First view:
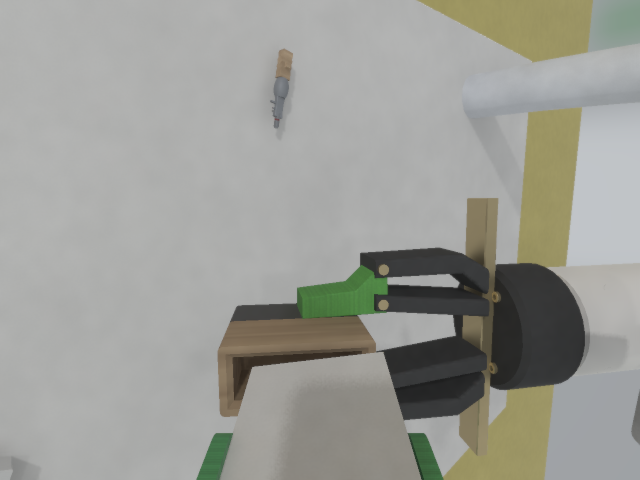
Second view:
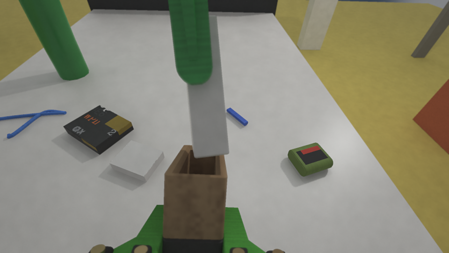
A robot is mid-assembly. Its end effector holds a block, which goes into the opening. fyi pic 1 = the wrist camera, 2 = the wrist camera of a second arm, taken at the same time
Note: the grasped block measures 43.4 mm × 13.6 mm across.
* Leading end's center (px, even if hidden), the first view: (320, 376)
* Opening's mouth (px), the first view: (298, 378)
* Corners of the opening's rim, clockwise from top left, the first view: (231, 359), (363, 353), (362, 395), (233, 403)
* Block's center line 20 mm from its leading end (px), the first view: (320, 419)
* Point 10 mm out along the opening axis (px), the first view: (300, 393)
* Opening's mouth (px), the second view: (200, 157)
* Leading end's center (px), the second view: (207, 149)
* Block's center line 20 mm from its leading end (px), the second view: (203, 108)
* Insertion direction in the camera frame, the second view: [-0.06, 0.99, 0.13]
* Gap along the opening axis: 6.0 mm
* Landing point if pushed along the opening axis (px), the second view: (206, 161)
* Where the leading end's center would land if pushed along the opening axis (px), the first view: (318, 368)
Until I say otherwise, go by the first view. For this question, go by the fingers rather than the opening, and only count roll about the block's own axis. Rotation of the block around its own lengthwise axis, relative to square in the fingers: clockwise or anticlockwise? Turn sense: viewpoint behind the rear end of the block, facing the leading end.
Anticlockwise
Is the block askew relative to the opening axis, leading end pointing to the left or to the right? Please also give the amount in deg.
7.0° right
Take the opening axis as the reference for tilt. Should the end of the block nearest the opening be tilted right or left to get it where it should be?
left
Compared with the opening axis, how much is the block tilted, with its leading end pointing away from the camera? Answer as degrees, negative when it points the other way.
-7.9
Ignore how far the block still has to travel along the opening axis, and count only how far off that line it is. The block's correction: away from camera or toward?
Away from the camera.
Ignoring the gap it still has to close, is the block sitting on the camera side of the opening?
Yes
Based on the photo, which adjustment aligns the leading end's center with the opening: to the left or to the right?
Left
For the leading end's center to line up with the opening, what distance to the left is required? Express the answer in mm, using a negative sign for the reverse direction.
7.2
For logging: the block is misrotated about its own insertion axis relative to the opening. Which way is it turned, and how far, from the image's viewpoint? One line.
counterclockwise 7.5 degrees
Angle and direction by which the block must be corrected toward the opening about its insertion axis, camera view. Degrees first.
7.5° clockwise
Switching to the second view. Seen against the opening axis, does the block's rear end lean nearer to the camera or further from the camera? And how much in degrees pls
6.3° further
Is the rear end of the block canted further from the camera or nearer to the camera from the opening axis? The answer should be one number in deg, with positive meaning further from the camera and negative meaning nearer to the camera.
6.3
